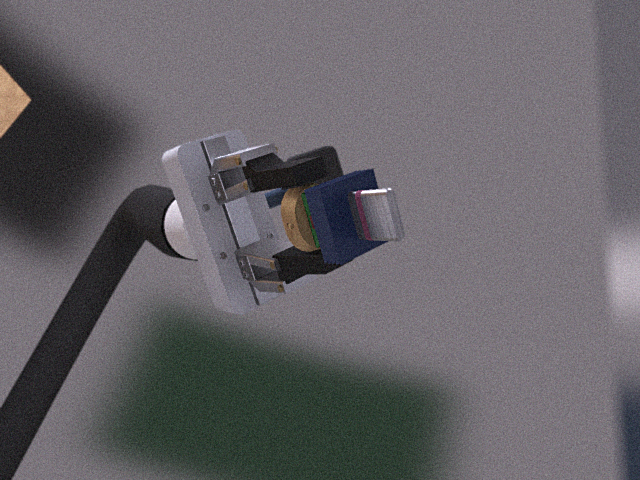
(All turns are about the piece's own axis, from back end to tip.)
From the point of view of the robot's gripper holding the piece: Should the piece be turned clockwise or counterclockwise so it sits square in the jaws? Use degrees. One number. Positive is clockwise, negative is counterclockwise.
0
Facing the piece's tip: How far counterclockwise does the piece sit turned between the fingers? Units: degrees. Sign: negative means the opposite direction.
0
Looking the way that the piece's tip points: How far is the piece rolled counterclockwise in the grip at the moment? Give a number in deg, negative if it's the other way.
0
